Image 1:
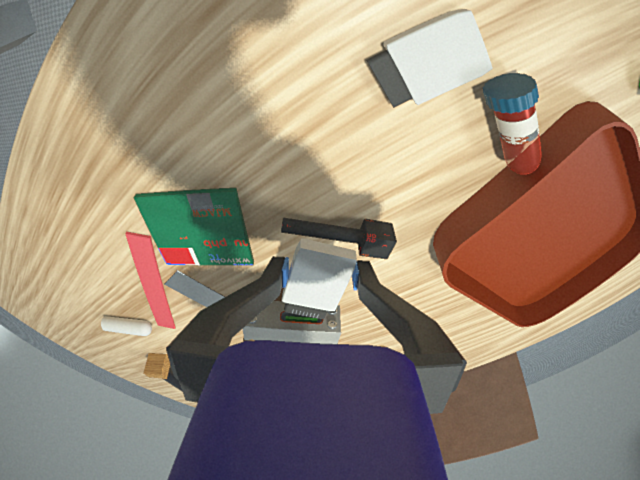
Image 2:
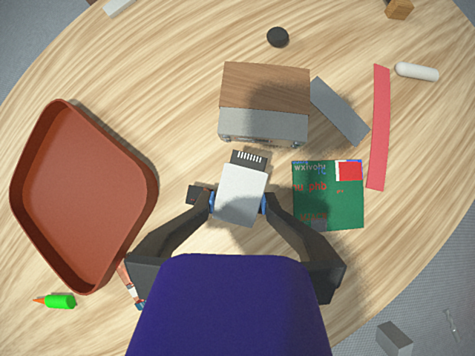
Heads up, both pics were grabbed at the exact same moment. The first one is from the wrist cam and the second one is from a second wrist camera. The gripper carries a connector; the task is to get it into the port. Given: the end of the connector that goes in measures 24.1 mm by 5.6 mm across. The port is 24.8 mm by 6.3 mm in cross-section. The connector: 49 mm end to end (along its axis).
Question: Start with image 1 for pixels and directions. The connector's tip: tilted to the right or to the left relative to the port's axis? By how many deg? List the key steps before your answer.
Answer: Tip at (304, 312)
30 mm back along its center line: (318, 276)
If it were straight, that would be at (308, 281)
The difference has a component of 8.9 px to the right
At about 1.97 px/mm, that's 8.9 / 1.97 = 4.5 mm
Its tail end leans asin(4.5 / 30) = 9° that way, so its tip points to the left
Answer: 9° left
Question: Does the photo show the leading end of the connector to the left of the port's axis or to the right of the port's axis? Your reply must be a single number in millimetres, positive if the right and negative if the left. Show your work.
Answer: Tip at (304, 312), port at (301, 317)
Gap along the axis ≈ 10.1 mm
Pushed straight in, it lands at (303, 321)
Its miss has a component of 2.1 px to the right
Scale that way ≈ 1.66 px/mm
Offset = 2.1 / 1.66 = 1.3 mm
Answer: 1.3
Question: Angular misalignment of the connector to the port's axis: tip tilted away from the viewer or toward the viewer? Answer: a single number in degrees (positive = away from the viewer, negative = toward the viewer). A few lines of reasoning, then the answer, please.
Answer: If it were straight, the connector would be seen about 31° from end-on
It's seen about 41° from end-on
Its tail end leans 41 - 31 = 10° away from the viewer, so its tip points toward the viewer
Answer: -10
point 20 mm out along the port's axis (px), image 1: (303, 299)
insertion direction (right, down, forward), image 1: [-0.10, 0.71, 0.70]
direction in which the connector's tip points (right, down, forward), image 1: [-0.26, 0.78, 0.57]
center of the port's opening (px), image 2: (253, 139)
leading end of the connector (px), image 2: (250, 153)
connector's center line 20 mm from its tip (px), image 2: (242, 182)
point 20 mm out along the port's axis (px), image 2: (250, 168)
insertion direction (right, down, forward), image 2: [0.10, -0.99, 0.07]
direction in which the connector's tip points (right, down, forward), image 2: [0.25, -0.96, -0.09]
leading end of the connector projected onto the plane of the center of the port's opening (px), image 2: (251, 138)
